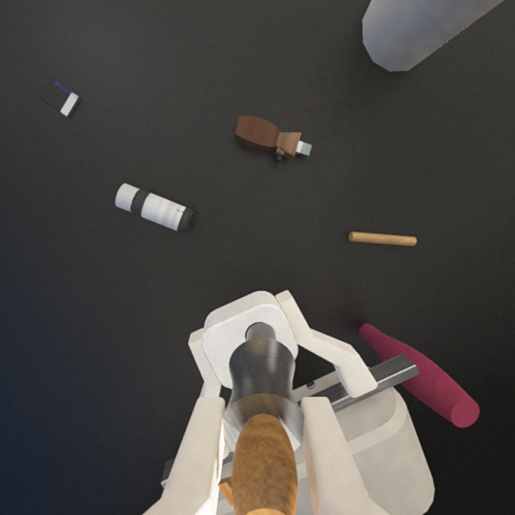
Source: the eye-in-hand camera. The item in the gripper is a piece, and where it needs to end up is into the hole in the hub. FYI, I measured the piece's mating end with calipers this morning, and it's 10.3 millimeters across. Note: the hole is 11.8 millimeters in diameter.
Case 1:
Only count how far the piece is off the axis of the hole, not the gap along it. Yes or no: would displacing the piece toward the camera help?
No

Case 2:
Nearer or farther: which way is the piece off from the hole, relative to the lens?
Nearer

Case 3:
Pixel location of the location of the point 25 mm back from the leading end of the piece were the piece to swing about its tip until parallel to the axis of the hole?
(271, 373)

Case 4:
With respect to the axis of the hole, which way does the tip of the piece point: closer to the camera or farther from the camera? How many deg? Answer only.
7° closer

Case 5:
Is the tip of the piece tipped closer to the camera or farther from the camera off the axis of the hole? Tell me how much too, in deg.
7° closer

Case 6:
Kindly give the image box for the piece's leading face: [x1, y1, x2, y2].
[247, 322, 274, 346]

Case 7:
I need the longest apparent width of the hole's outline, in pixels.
29

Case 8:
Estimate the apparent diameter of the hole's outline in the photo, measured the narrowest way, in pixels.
27

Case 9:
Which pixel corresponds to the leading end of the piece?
(261, 334)

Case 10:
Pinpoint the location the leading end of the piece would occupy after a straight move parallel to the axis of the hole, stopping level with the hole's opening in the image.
(257, 318)

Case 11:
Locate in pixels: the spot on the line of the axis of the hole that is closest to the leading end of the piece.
(263, 353)

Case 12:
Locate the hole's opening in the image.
(259, 335)
